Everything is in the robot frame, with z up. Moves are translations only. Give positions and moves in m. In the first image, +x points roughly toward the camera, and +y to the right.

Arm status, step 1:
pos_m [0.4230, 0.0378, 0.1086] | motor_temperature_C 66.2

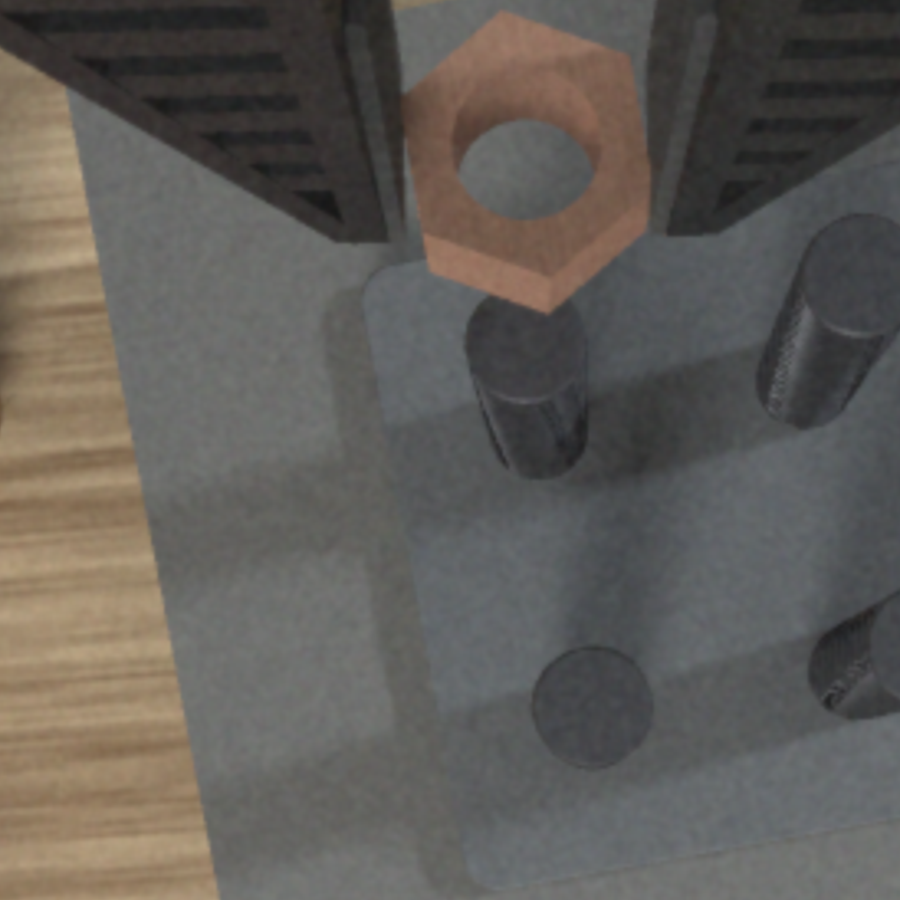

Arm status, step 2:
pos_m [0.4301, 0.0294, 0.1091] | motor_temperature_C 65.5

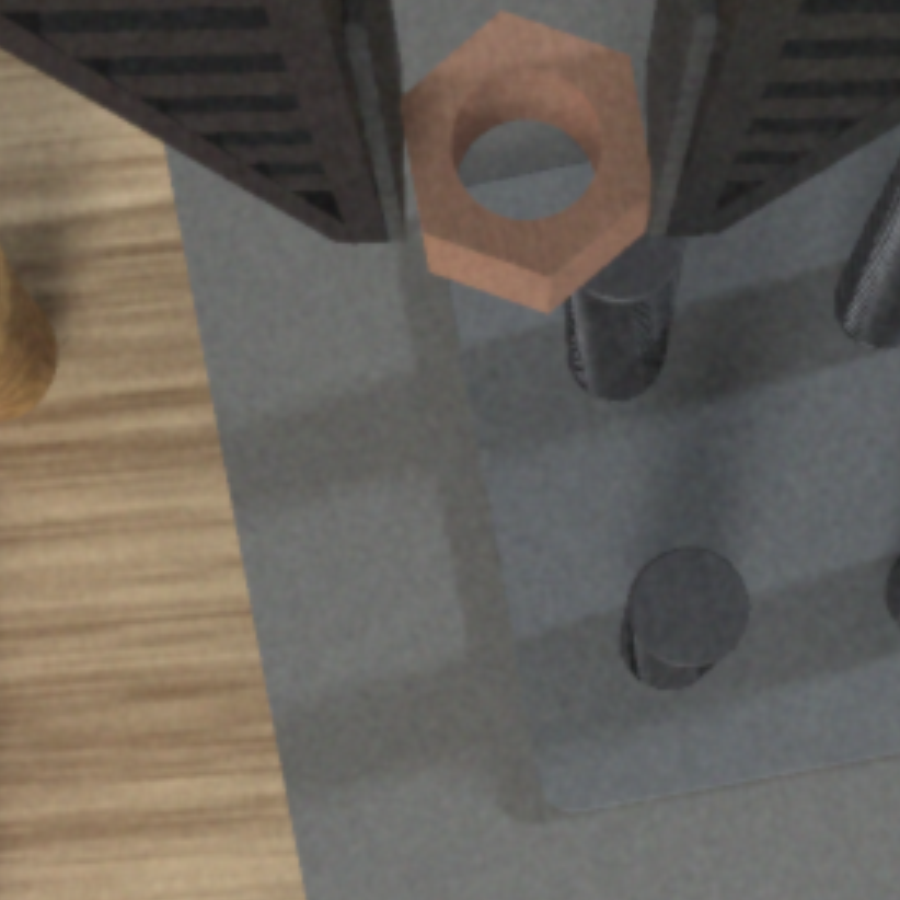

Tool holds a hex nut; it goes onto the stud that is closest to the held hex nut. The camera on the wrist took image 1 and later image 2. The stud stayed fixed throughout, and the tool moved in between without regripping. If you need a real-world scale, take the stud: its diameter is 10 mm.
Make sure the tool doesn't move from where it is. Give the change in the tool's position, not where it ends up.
[0.0000, 0.0000, 0.0000]

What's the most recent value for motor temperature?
65.5 C
